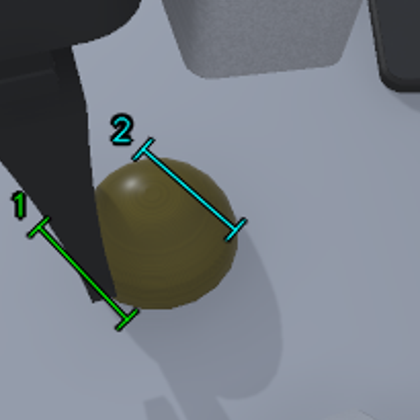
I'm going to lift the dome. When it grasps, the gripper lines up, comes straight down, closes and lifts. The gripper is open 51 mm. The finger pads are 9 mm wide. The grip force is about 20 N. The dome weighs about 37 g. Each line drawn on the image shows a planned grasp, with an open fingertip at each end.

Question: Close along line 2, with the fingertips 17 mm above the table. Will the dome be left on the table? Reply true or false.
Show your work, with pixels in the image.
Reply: Open fingertips: (143, 149) and (235, 230)
Way in: clear.
The fingers overlap it by 11 mm from their tips.
They meet a corner or a slope.
That's too steep for friction to hold.
Answer: true
